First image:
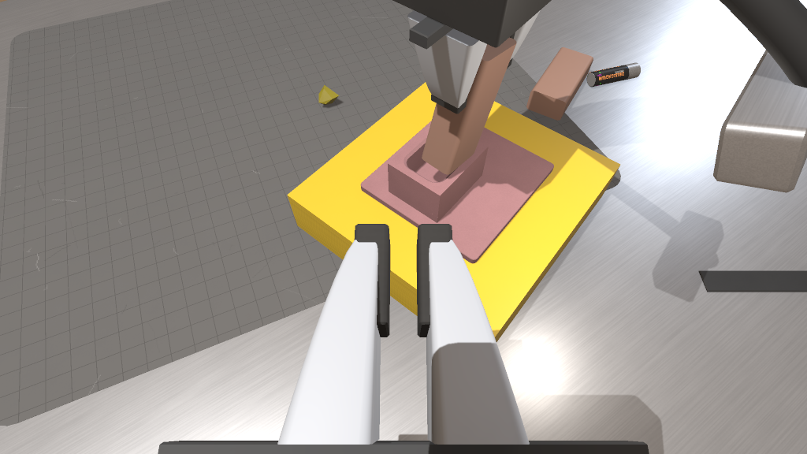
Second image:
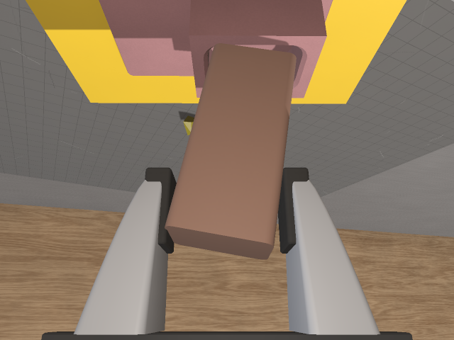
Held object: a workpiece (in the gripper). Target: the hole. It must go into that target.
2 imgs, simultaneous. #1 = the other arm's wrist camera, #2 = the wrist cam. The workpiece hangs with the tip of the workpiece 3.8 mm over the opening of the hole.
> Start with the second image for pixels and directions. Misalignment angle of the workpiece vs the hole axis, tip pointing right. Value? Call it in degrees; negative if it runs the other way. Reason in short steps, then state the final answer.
Tip at [253, 67]
50 mm back along its center line: [232, 172]
If it were straight, that would be at [257, 178]
The difference has a component of 23.7 px left
At about 2.77 px/mm, that's 23.7 / 2.77 = 8.6 mm
Its rear end leans asin(8.6 / 50) = 10° that way, so its tip points right
Final answer: +10
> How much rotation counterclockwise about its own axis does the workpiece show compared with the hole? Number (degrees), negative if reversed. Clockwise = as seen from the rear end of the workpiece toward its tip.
+1
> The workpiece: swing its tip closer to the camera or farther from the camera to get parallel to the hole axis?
Closer
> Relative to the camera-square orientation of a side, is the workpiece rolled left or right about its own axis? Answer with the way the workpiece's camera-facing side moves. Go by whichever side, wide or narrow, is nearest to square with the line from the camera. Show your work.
Across its tip, its midline runs from [214, 62] to [292, 73]
Square to the camera, that would run from [214, 60] to [292, 75]
So it's rolled about 4° left
Final answer: Left
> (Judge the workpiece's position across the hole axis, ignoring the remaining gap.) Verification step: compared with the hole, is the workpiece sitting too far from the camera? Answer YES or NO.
NO
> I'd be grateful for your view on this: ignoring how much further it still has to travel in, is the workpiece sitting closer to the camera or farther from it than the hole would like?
closer
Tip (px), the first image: [448, 154]
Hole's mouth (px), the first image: [438, 154]
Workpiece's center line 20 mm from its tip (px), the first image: [456, 129]
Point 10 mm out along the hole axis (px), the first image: [439, 143]
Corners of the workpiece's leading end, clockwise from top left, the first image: [419, 157], [449, 135], [476, 152], [447, 176]
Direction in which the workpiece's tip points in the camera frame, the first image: [-0.17, 0.63, 0.76]
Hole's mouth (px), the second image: [253, 70]
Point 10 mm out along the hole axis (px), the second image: [254, 89]
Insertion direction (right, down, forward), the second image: [0.00, -0.92, 0.38]
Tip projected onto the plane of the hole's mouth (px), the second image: [252, 60]
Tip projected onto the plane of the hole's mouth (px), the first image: [448, 158]
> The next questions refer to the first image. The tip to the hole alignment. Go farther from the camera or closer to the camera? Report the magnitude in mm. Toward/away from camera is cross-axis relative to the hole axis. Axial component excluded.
2.8 mm farther
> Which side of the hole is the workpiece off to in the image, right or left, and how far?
Right, 6.2 mm
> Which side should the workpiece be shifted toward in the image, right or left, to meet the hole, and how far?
Left, 6.2 mm
